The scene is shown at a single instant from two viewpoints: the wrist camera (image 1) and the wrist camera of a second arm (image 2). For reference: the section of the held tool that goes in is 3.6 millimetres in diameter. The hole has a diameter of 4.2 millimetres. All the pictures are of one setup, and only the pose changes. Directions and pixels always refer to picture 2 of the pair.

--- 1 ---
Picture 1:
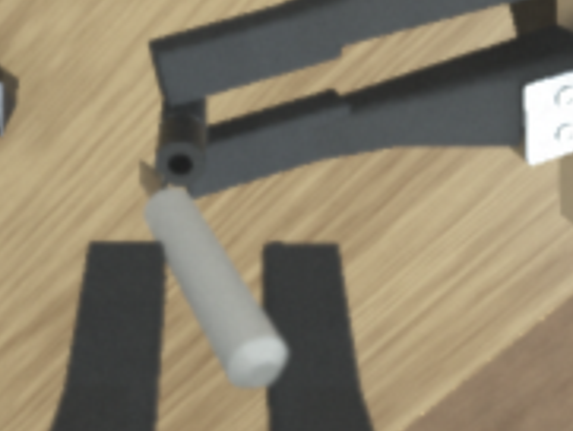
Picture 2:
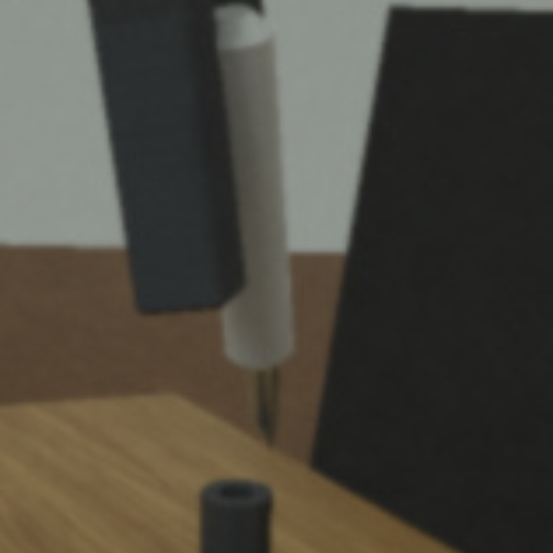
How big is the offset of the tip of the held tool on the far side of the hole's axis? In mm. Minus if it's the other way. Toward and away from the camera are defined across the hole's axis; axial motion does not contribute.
6

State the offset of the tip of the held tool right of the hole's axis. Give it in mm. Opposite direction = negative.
4

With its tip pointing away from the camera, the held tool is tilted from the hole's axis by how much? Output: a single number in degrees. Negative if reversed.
20
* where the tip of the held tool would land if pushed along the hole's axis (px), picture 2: (268, 475)
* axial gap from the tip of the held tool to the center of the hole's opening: 4 mm

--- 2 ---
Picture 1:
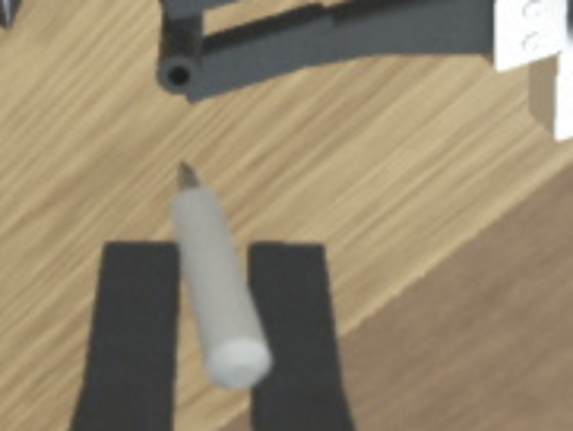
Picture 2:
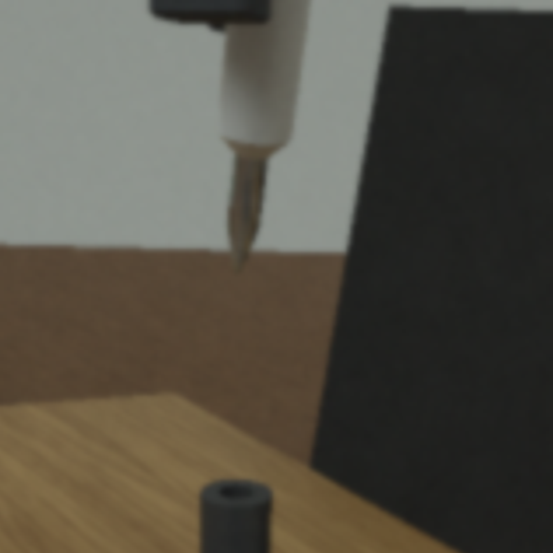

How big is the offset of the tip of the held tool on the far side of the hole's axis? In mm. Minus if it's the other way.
-1

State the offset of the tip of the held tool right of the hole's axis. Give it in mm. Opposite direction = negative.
0

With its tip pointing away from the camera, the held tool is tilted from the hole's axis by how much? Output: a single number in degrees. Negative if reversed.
11
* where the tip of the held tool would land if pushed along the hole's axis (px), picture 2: (233, 496)
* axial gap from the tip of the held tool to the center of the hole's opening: 26 mm

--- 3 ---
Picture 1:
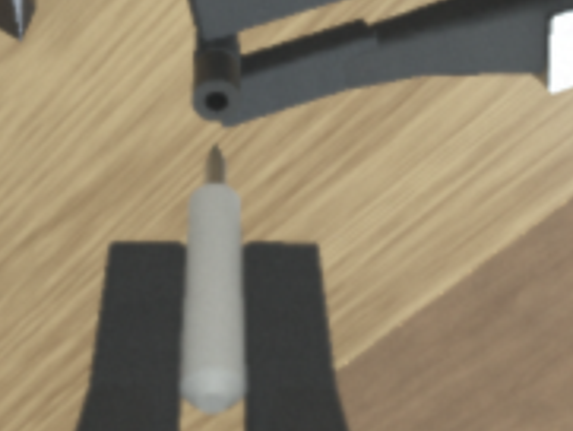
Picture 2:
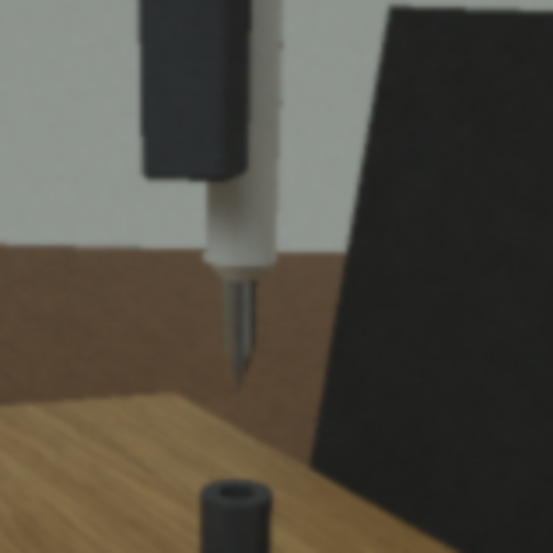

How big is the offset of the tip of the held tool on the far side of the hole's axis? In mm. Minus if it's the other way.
0

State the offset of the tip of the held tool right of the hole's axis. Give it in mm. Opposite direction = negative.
0

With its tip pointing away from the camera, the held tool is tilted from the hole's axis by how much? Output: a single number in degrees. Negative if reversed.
0
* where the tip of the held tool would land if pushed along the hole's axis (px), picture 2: (236, 491)
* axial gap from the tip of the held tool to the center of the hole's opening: 12 mm

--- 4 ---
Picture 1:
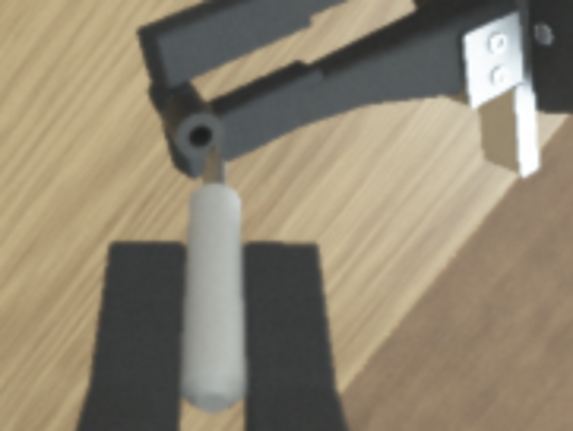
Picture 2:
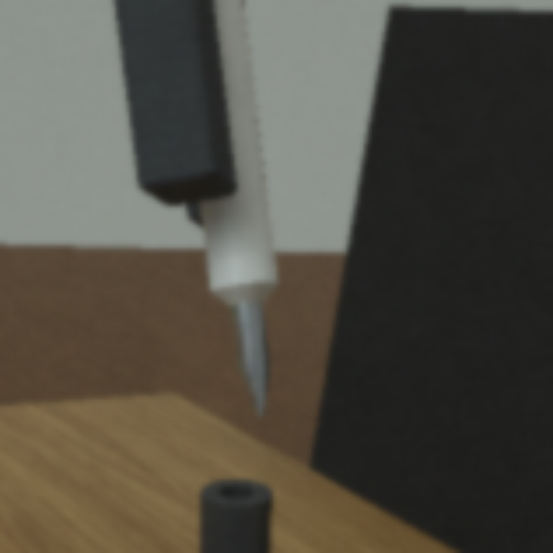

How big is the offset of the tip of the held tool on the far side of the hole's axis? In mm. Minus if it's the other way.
0

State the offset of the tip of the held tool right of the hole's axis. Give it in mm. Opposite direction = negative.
3

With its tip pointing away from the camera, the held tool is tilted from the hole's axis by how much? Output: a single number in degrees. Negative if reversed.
-18
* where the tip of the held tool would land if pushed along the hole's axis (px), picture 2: (258, 493)
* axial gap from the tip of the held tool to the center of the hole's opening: 10 mm

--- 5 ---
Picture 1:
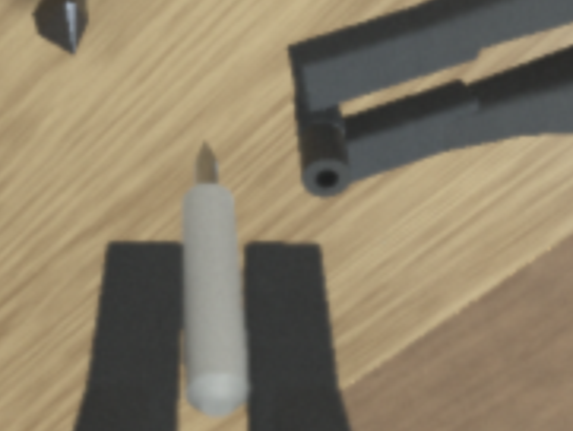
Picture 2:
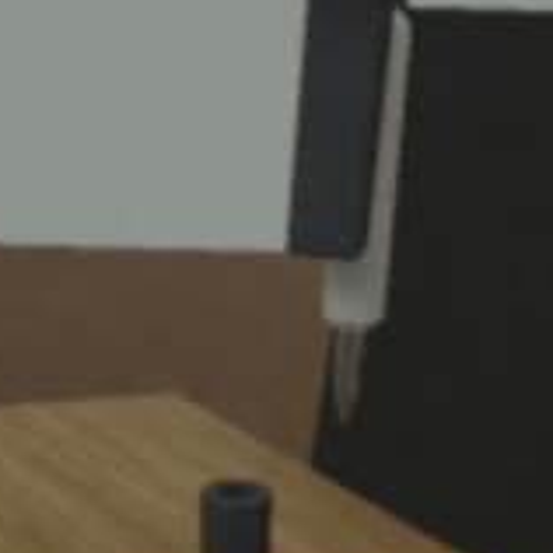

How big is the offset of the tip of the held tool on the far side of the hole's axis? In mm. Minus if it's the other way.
19

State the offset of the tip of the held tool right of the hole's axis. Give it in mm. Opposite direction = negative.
13

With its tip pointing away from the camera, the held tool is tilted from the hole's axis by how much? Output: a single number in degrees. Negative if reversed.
3
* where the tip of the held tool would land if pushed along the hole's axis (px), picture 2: (342, 443)
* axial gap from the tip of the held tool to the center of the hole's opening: 3 mm
